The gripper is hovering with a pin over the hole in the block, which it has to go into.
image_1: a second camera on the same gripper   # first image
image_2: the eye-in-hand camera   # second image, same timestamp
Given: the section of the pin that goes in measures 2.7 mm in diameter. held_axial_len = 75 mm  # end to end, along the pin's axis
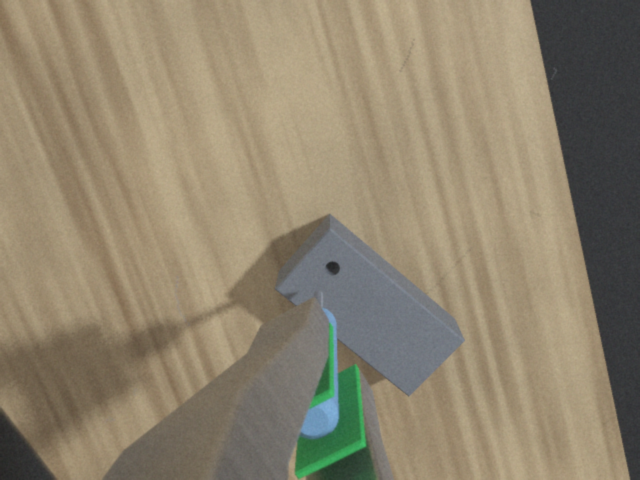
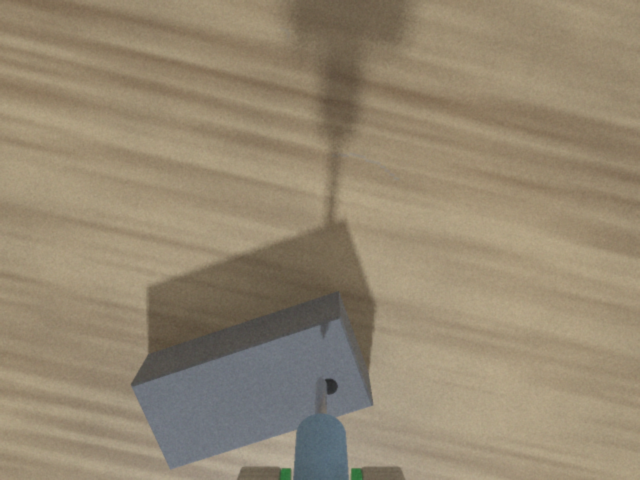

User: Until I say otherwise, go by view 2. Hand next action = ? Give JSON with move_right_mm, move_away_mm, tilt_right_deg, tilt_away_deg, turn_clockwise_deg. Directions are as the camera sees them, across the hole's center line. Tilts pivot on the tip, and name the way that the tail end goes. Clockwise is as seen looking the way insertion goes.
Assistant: {"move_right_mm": 1.9, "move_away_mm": 6.1, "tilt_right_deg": 0, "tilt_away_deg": 0, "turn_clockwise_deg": 0}
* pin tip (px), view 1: (318, 290)
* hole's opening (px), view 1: (332, 268)
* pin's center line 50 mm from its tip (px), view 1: (314, 363)
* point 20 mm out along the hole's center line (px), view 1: (332, 290)
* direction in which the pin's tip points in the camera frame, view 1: [0.01, -0.27, 0.96]
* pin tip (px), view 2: (321, 376)
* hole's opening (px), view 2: (328, 386)
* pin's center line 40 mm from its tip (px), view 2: (321, 472)
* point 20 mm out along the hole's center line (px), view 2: (329, 427)
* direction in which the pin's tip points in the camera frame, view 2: [0.00, -0.26, 0.97]
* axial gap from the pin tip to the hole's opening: 6.6 mm
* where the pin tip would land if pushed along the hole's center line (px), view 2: (321, 364)
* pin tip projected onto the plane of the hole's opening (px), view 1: (318, 282)
